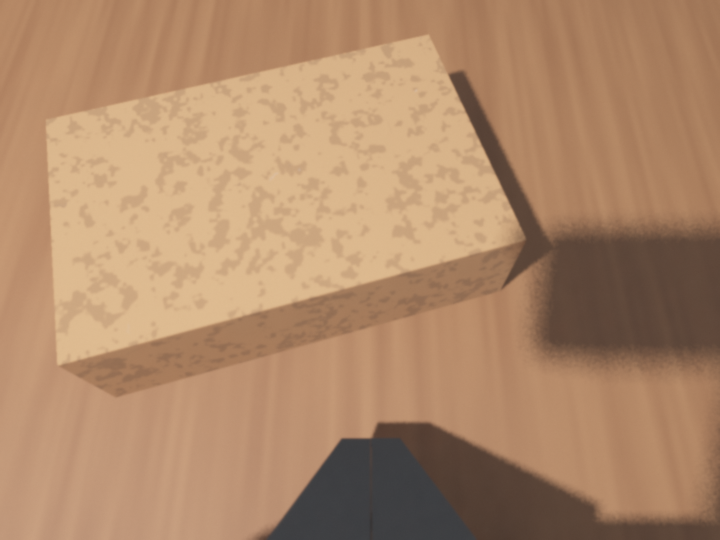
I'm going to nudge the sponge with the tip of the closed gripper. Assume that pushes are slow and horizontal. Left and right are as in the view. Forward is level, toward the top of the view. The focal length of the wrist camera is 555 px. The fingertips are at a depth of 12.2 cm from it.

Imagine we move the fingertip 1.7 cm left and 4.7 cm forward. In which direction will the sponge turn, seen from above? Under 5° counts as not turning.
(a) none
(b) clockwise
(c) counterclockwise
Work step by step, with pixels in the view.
The push goes from (370, 462) to (302, 271).
In the view, it goes mostly up.
The center of mass is at (279, 208). Projected to the push's height, it's at (281, 218).
The push's line passes through the center of mass.
Pushing up, through the center of mass, slides it with almost no turn.
Answer: a
